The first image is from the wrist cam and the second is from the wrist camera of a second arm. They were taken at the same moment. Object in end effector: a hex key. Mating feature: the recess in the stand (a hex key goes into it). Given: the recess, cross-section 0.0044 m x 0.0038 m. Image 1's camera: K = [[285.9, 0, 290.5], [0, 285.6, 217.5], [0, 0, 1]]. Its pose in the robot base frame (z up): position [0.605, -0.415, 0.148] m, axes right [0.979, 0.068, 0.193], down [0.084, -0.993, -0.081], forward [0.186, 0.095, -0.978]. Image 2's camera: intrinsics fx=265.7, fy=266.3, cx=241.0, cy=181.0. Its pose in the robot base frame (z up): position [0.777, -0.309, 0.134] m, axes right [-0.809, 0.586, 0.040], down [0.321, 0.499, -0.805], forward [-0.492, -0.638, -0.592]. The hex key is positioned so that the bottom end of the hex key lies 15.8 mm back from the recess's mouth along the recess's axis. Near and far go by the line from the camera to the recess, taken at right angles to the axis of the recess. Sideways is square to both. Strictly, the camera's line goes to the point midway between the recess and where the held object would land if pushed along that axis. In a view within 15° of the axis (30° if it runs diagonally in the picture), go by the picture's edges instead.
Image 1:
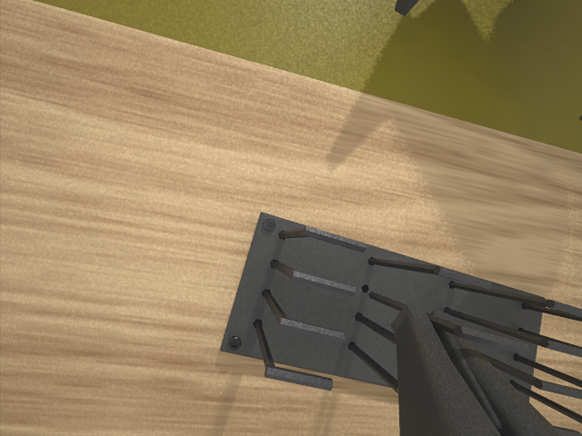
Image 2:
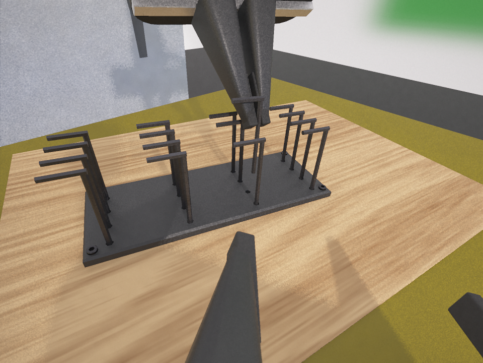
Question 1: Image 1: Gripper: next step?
Move the hex key 1.8 mm up in the image and 4.1 mm away from the camera. Then push it straight in.
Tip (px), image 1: (371, 295)
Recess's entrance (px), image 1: (365, 288)
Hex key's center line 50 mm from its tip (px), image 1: (447, 326)
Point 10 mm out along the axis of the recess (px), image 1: (374, 292)
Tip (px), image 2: (253, 172)
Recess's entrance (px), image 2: (247, 191)
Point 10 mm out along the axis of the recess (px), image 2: (248, 181)
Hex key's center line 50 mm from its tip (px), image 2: (259, 107)
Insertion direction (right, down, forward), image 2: [-0.04, 0.81, 0.59]
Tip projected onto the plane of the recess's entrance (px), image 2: (251, 189)
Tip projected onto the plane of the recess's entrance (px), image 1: (357, 289)
